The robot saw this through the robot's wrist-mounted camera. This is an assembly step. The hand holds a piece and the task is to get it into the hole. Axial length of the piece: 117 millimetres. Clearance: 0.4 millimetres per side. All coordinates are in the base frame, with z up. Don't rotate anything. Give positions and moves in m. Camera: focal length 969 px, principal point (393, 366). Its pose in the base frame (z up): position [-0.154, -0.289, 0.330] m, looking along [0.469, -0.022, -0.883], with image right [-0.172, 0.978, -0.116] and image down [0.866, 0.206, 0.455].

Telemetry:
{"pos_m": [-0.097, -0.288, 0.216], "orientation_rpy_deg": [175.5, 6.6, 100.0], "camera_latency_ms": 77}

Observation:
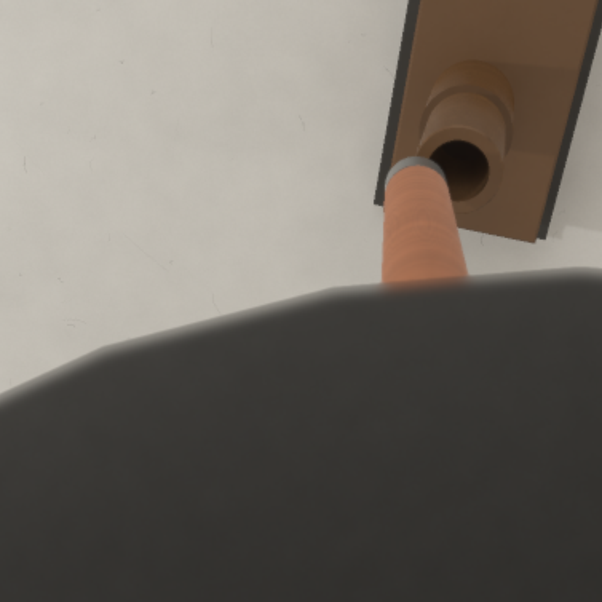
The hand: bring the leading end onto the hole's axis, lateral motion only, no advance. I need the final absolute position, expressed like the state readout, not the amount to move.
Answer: [-0.100, -0.279, 0.216]
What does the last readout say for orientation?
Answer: [175.5, 6.6, 100.0]
